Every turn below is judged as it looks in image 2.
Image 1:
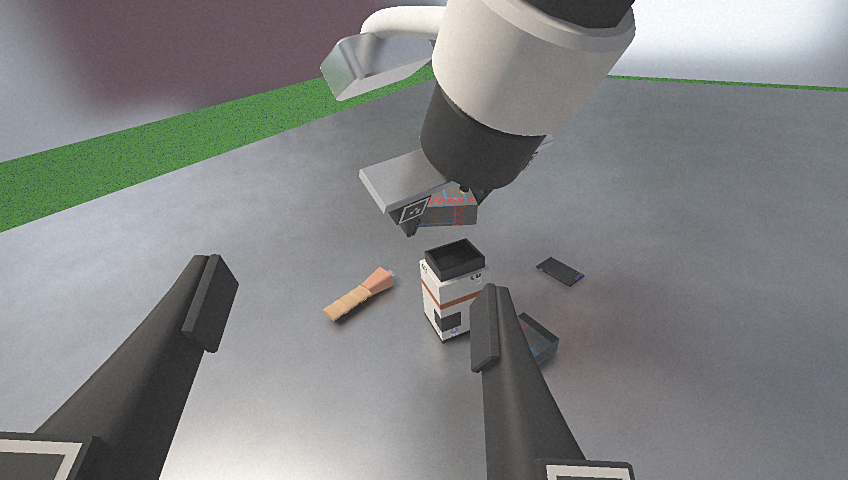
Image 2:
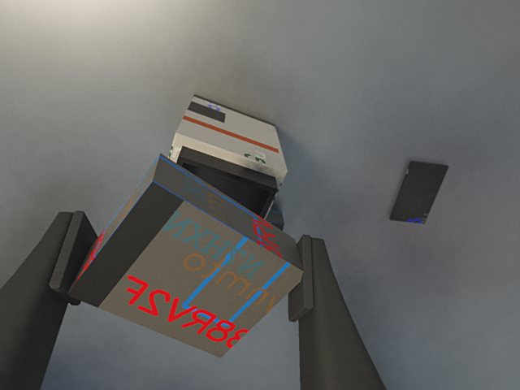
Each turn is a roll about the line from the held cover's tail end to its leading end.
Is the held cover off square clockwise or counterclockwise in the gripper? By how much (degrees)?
clockwise, 31°

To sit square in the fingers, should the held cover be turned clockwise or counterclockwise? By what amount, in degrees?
counterclockwise, 31°

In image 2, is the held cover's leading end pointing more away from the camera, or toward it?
away
